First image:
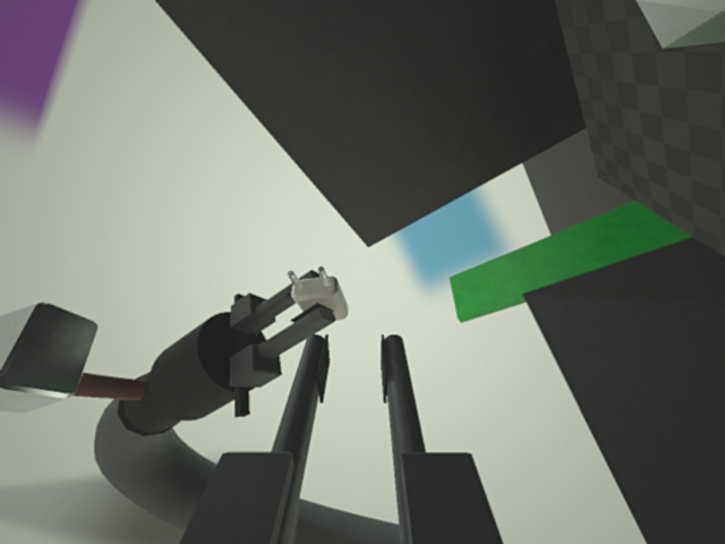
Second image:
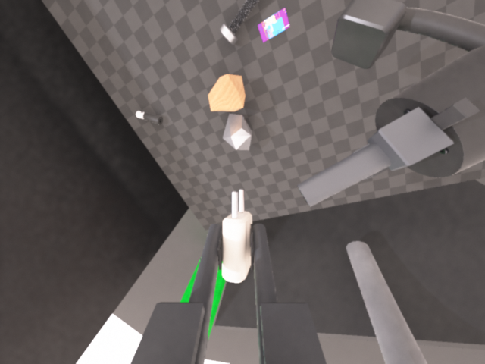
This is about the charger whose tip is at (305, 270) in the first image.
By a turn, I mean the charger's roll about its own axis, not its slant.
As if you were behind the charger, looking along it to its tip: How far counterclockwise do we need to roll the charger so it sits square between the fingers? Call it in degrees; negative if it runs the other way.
-14
